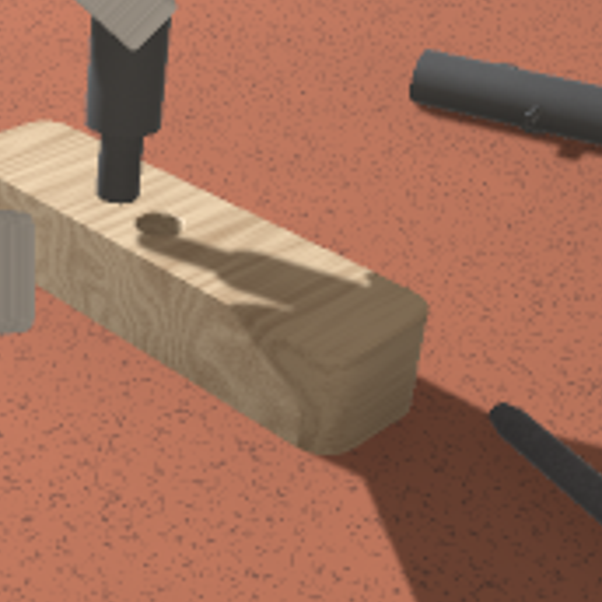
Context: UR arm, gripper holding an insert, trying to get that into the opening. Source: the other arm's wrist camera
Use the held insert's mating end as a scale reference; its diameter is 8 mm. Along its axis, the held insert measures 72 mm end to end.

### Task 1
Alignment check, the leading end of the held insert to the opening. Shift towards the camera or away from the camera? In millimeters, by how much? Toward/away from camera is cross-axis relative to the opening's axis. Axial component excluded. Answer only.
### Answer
Away, 1.5 mm
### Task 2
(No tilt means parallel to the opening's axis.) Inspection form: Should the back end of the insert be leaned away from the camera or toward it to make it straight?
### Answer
The back end should be leaned 5.8° toward the camera.
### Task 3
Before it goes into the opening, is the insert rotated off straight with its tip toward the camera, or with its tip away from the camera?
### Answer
It's rotated with its tip toward the camera.
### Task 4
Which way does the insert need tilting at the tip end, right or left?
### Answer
Right
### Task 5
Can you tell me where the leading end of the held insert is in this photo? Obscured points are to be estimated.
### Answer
[117, 196]
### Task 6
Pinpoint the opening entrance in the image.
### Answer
[160, 223]
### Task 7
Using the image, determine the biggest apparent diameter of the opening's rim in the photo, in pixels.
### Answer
48 px
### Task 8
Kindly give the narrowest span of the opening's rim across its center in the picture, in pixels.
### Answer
23 px
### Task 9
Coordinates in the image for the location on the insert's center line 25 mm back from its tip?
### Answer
[127, 64]
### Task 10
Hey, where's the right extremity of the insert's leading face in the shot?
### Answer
[138, 197]
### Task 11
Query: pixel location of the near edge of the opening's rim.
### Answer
[160, 235]
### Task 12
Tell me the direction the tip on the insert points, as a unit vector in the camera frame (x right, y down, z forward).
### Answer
[-0.03, 0.90, 0.44]
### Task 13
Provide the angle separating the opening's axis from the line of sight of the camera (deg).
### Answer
61.2°
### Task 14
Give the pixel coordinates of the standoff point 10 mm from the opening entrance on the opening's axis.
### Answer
[162, 176]
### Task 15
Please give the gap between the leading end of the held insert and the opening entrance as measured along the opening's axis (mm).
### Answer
6.4 mm
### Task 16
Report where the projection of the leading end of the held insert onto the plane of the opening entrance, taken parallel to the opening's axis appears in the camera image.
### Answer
[116, 226]
